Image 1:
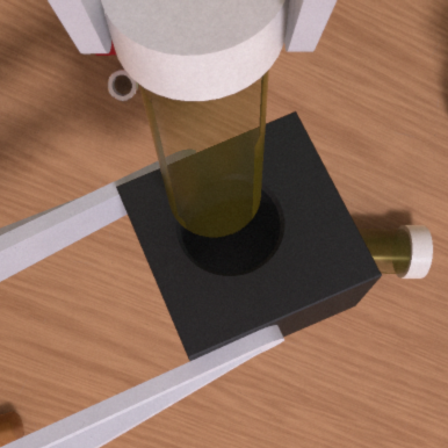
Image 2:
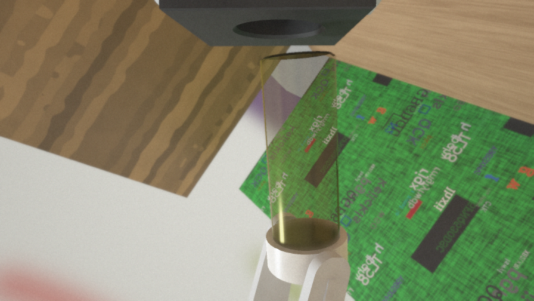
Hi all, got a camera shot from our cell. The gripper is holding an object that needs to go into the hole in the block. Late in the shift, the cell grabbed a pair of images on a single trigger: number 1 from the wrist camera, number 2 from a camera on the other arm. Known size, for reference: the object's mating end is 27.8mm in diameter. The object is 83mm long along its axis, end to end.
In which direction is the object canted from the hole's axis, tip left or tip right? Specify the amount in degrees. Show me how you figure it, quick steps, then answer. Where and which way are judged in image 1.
Tip at (214, 196)
50 mm back along its center line: (205, 93)
If it were straight, that would be at (206, 107)
The difference has a component of 0.6 px left
At about 4.49 px/mm, that's 0.6 / 4.49 = 0.1 mm
Its back end leans asin(0.1 / 50) = 0° that way
So: 0 degrees
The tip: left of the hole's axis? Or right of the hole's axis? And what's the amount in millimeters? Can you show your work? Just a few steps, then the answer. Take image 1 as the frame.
Tip at (214, 196), hole at (230, 223)
Gap along the axis ≈ 9.2 mm
Pushed straight in, it lands at (215, 207)
Its miss has a component of 13.2 px left
Scale that way ≈ 3.17 px/mm
Offset = 13.2 / 3.17 = 4.2 mm
So: left, 4.2 mm
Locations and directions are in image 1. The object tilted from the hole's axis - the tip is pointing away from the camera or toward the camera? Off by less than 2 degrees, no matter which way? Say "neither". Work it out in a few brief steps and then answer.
Tip at (214, 196)
50 mm back along its center line: (205, 93)
If it were straight, that would be at (206, 107)
The difference has a component of 14.3 px away from the camera
At about 4.02 px/mm, that's 14.3 / 4.02 = 3.6 mm
Its back end leans asin(3.6 / 50) = 4° that way, so its tip points toward the camera
So: toward
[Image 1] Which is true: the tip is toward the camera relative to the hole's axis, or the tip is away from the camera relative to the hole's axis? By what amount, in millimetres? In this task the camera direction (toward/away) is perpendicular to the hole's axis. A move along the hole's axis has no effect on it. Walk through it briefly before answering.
Image 1: tip at (214, 196), hole at (230, 223)
Image 2: tip at (297, 55), hole at (278, 30)
Let g be the gap along the axis, d the offset away from image 1's camera, and s the offset to the right in image 1
s ≈ -4.1 mm
In image 1 it looks 8.5 mm out along the axis: 0.35 g + 0.94 d + 0.03 s = 8.5
In image 2 it looks 8.7 mm out along the axis: 0.98 g + 0.07 d + 0.18 s = 8.7
Solving: g = 9.2 mm, d = 5.7 mm
So: away, 5.7 mm
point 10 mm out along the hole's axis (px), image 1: (229, 212)
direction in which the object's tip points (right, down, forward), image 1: [0.08, 0.30, 0.95]
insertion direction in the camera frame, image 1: [0.07, 0.23, 0.97]
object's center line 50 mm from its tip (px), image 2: (303, 185)
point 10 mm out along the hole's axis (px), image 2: (278, 58)
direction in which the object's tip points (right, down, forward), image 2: [-0.07, -0.98, -0.19]
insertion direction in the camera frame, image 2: [0.00, -0.98, -0.17]
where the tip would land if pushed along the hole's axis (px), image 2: (297, 29)
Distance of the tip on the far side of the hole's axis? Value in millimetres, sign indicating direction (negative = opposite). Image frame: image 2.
-1.7
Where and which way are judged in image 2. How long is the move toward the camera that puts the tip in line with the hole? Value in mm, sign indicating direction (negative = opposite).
-1.7
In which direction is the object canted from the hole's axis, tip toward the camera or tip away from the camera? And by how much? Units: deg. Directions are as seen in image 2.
toward, 1 degree
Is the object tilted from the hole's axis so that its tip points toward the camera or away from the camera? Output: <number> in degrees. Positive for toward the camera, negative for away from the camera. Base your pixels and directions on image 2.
1
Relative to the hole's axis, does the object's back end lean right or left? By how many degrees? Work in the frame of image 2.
right, 4 degrees
